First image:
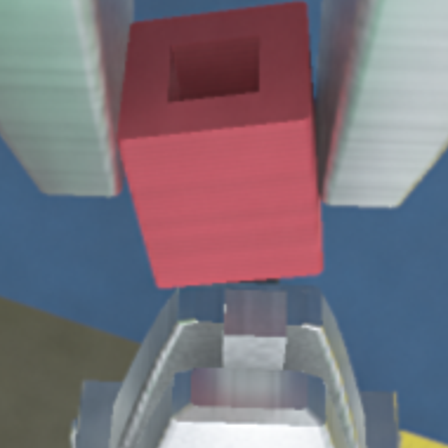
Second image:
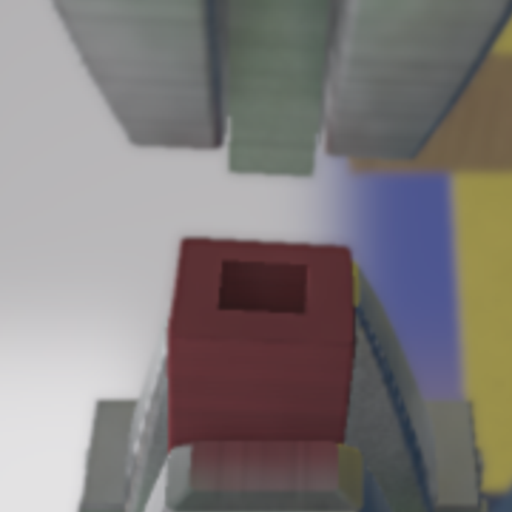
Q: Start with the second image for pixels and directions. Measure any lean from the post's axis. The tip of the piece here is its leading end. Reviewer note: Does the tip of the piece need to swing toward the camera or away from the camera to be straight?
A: The tip needs to swing 10° toward the camera.
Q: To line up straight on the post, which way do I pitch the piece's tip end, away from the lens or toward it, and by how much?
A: Toward the lens, 10°
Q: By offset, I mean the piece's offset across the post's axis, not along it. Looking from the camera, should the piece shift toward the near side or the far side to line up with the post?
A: Far side
